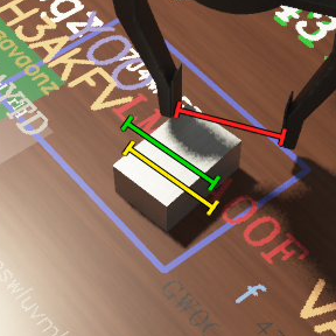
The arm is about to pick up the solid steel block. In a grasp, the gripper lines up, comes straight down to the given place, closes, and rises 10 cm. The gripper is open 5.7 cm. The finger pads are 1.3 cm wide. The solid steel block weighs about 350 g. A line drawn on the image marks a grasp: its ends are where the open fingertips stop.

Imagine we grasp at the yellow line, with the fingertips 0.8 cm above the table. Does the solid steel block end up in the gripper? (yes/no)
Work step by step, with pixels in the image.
Open fingertips: (128, 148) and (212, 207)
Way in: clear.
The fingers overlap it by 1.5 cm from their tips.
Width at the pads: 3.6 cm
Once gripped, the pads press on it head-on.
Weight: about 350 g
Center of mass: (177, 166), 0.6 cm horizontally from the middle of where it's gripped
The pads can hold that.
Answer: yes
